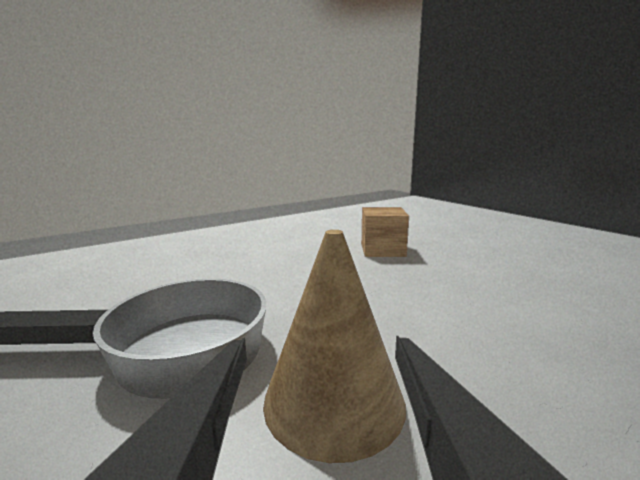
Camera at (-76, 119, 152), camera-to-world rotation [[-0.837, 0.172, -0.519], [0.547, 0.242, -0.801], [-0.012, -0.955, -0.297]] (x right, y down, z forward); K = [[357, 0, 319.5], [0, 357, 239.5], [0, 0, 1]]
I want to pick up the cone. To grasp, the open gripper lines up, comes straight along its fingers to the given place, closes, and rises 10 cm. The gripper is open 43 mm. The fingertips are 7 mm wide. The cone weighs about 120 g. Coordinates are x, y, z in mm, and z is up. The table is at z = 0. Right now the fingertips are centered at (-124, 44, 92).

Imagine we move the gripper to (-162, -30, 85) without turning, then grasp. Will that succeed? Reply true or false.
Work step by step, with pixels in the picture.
Open fingertips: (261, 266) and (345, 265)
Their height above the table: 85 mm
Way in: a finger hits the cone at (347, 280).
Answer: false
